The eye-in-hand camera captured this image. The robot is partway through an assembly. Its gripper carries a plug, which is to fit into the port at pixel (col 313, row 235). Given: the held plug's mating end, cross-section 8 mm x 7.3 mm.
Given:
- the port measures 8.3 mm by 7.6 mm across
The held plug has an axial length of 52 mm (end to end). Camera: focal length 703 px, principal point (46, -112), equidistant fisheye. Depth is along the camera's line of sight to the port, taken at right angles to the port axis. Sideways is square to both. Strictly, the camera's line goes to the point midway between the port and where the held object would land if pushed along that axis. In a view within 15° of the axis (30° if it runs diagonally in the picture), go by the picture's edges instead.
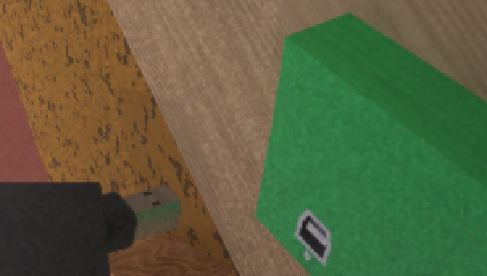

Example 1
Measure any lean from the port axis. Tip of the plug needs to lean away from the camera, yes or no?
No
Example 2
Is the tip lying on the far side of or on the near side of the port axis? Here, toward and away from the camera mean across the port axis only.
far side
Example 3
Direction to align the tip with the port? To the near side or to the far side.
near side
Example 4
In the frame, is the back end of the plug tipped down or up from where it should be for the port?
up
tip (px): (170, 204)
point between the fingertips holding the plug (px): (46, 222)
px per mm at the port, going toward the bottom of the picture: 4.6
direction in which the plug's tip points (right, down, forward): [0.90, -0.04, 0.43]
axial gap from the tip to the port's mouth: 21.4 mm
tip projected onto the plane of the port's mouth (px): (251, 171)
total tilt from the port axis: 9 degrees
